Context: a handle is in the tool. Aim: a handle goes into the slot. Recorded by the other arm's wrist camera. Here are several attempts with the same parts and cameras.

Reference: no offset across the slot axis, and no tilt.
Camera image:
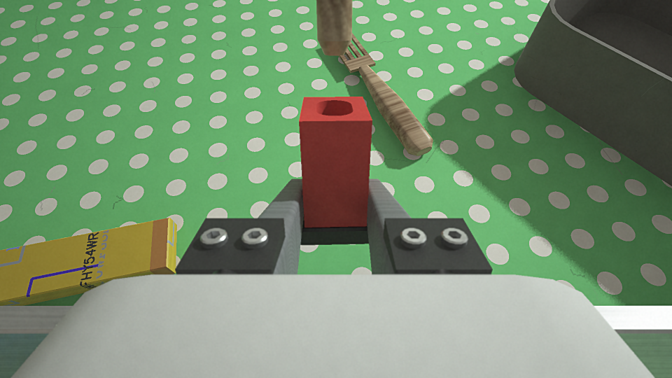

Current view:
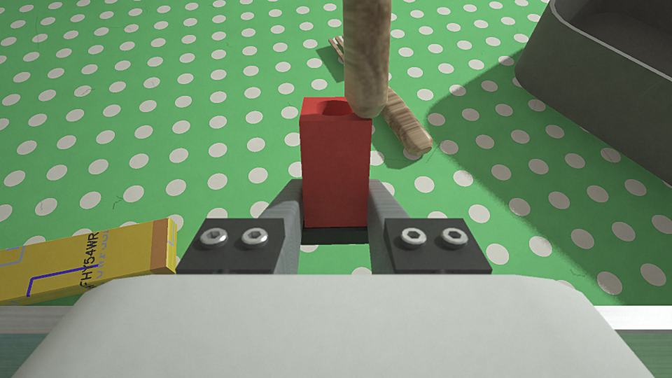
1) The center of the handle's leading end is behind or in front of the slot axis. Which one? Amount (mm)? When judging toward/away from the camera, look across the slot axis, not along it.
in front, 10 mm
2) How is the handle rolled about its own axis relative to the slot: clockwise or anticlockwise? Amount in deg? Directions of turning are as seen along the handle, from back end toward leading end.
anticlockwise, 15°
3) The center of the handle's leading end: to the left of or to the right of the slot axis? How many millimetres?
right, 9 mm
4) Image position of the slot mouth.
[334, 107]

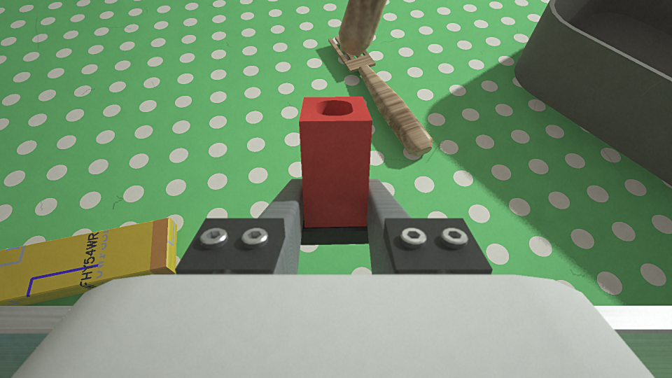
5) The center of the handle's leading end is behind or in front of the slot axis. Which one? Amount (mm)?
behind, 1 mm
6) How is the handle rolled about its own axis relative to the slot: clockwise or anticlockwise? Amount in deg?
clockwise, 11°
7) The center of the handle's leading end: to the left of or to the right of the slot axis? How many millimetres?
right, 5 mm
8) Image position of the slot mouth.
[334, 107]

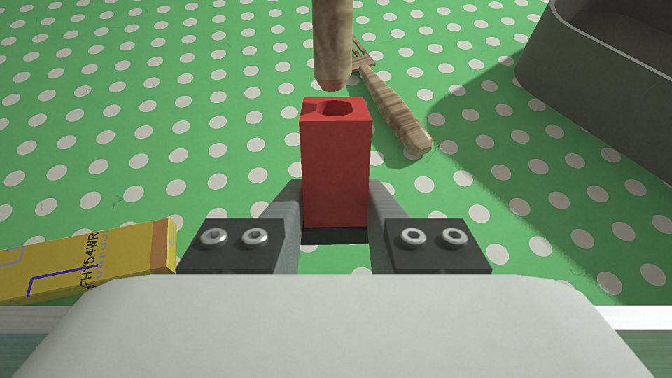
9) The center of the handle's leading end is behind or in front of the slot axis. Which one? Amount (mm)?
behind, 2 mm
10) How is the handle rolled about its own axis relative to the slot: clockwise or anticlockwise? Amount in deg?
clockwise, 19°
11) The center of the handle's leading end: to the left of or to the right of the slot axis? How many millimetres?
0 mm
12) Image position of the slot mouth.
[334, 107]

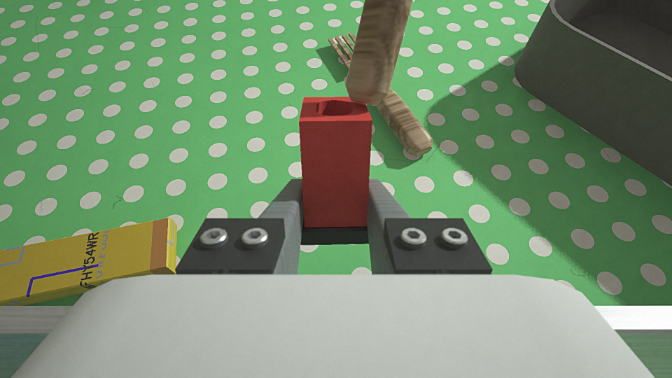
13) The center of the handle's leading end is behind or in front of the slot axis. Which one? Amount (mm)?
behind, 1 mm
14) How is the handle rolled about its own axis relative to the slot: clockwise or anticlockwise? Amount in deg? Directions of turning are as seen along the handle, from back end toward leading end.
anticlockwise, 30°
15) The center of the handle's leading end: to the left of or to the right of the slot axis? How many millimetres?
right, 9 mm
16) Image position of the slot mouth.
[334, 107]

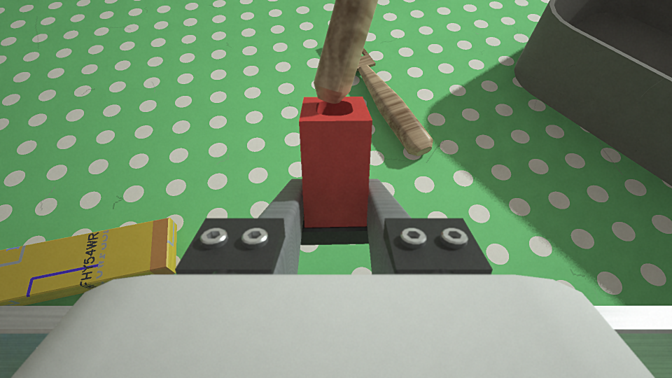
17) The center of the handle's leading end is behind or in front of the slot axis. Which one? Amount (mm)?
0 mm
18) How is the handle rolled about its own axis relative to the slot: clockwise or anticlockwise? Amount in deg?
clockwise, 20°
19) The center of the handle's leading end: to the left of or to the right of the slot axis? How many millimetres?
left, 2 mm
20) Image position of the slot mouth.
[334, 107]

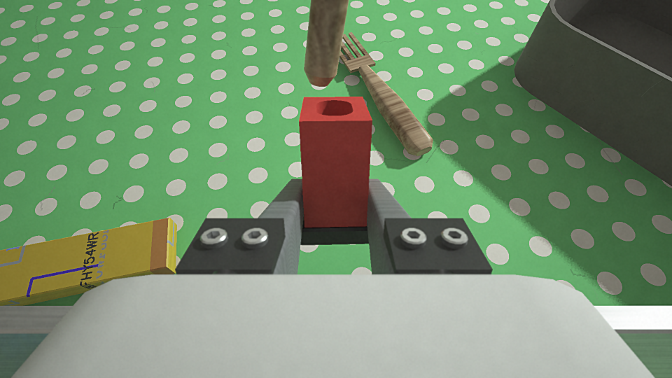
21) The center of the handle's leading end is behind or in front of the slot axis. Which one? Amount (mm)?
behind, 1 mm
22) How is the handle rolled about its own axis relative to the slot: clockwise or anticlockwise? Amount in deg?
clockwise, 4°
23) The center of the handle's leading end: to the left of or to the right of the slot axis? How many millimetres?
left, 4 mm
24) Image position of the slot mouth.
[334, 107]

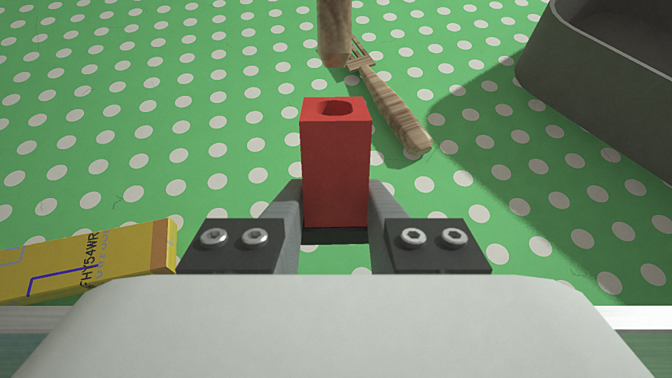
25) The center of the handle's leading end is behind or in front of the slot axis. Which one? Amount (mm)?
behind, 5 mm
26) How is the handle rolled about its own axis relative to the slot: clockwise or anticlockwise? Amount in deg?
anticlockwise, 6°
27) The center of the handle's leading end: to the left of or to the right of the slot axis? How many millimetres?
0 mm
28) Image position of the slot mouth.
[334, 107]
